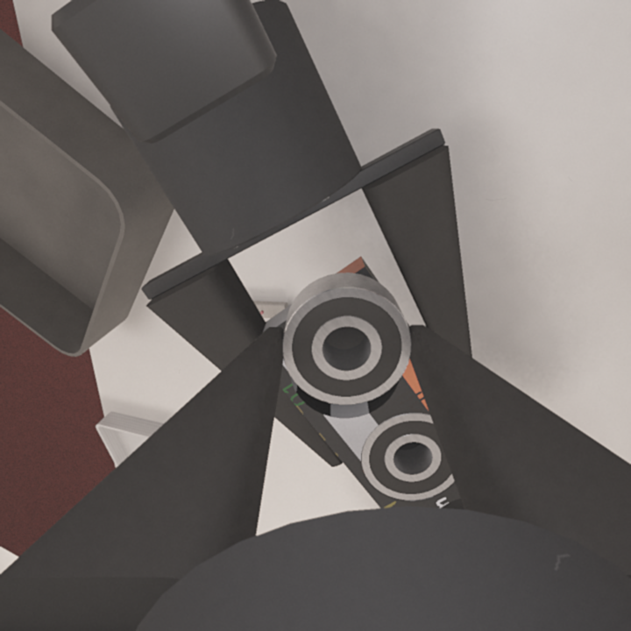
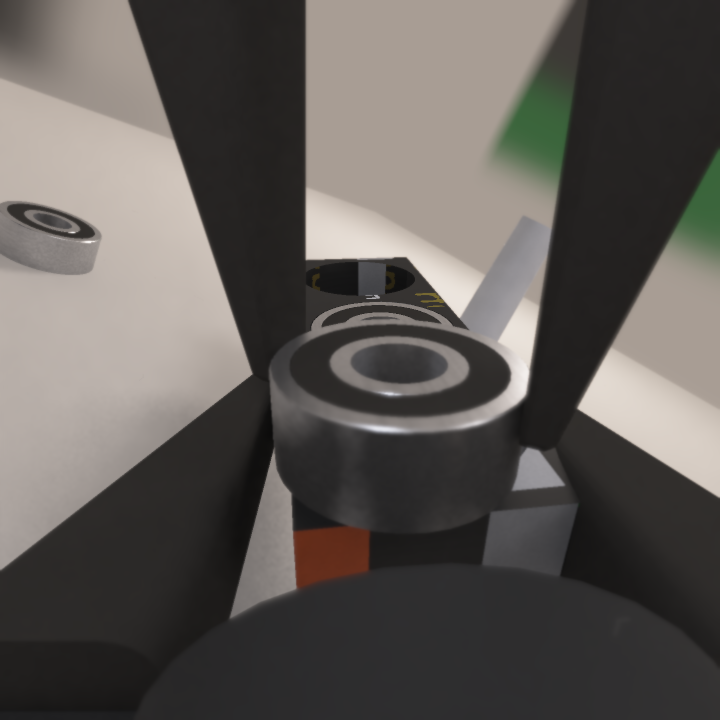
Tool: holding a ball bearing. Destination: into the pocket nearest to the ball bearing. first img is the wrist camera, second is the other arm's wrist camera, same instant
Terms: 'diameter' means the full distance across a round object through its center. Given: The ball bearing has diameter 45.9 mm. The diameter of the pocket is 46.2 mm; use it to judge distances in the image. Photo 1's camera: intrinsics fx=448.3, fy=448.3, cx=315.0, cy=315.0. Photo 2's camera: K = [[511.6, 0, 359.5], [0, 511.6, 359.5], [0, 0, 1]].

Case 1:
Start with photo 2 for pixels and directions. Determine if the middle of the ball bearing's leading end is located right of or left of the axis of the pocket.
Left
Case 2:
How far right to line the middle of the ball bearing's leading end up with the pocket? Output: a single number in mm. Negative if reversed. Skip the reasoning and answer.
6
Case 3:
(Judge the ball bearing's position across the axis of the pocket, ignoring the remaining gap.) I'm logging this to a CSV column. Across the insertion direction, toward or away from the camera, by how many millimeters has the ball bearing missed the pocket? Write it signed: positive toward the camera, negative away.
19
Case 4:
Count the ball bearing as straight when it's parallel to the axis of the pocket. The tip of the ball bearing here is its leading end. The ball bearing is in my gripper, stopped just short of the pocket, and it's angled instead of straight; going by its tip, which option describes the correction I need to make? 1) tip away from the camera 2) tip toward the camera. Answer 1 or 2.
1
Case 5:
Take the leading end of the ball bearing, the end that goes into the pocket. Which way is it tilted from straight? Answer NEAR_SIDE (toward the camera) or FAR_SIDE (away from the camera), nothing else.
NEAR_SIDE
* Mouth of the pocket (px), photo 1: x=345, y=369
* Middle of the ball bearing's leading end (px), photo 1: x=344, y=329
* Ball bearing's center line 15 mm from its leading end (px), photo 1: x=346, y=345
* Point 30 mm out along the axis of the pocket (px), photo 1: x=347, y=407
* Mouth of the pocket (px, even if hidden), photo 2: x=425, y=415
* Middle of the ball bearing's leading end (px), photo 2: x=394, y=448
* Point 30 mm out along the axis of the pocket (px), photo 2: x=435, y=289
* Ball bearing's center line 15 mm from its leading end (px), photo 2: x=398, y=379
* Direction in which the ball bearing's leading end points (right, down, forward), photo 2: [-0.01, 0.91, 0.41]
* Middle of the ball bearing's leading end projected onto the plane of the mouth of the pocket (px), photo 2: x=394, y=463
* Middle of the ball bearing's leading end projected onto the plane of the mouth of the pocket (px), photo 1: x=343, y=325
